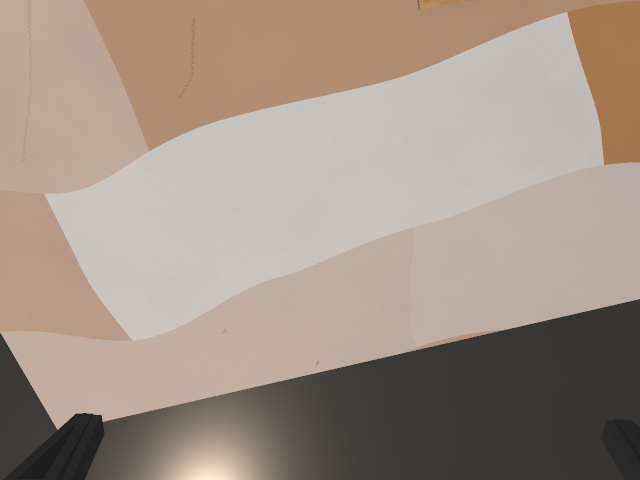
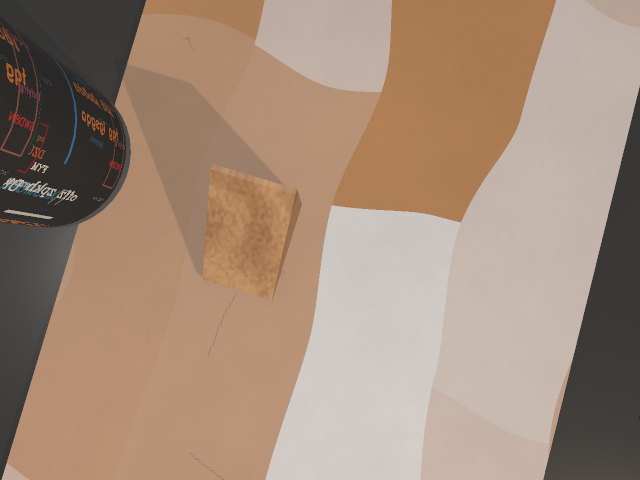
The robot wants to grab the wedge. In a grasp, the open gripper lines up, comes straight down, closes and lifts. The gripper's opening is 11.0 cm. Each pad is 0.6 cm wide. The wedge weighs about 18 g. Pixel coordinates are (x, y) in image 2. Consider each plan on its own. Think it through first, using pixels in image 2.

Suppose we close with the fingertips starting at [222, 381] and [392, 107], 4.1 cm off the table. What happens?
Way in: clear.
Between the pads: nothing. They close 3.6 cm short of it.
Answer: The fingers miss it, and close on air.

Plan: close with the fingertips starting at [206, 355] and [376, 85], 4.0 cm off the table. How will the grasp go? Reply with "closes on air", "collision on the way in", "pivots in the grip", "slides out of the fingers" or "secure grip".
Way in: clear.
Between the pads: nothing. They close 0.4 cm short of it.
Answer: closes on air
